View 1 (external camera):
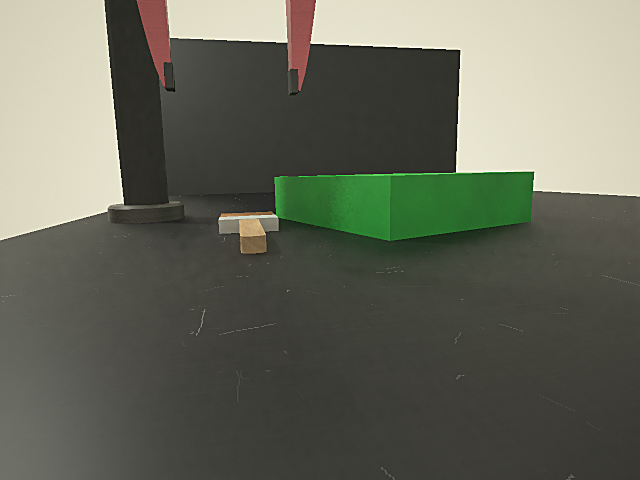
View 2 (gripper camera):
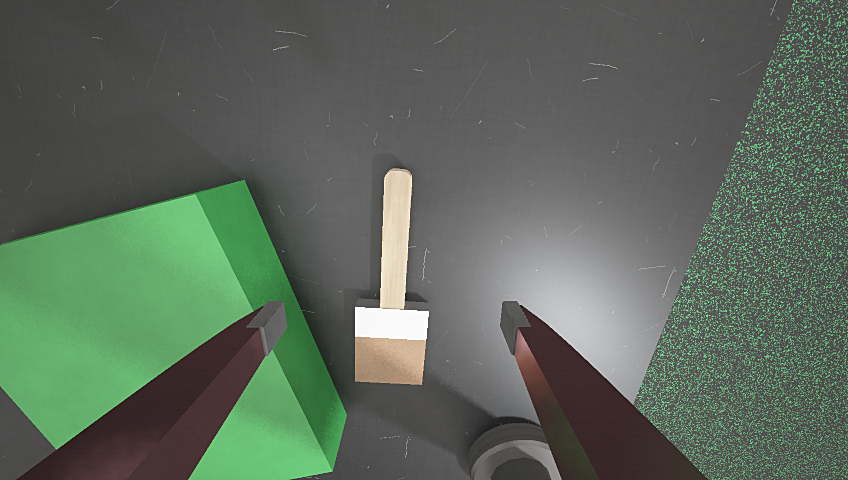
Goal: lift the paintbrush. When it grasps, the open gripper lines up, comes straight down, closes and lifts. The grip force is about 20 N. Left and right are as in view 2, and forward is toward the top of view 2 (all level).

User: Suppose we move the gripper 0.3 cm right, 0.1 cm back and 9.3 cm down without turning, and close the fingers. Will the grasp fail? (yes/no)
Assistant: yes

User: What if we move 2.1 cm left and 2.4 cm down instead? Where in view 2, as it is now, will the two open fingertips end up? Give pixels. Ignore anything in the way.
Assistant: (261, 285) and (443, 285)

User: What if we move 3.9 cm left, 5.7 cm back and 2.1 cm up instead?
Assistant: (182, 473) and (400, 472)

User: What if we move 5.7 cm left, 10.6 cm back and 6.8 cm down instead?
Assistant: (264, 391) and (383, 391)

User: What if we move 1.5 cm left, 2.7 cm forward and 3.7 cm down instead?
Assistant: (276, 220) and (454, 220)
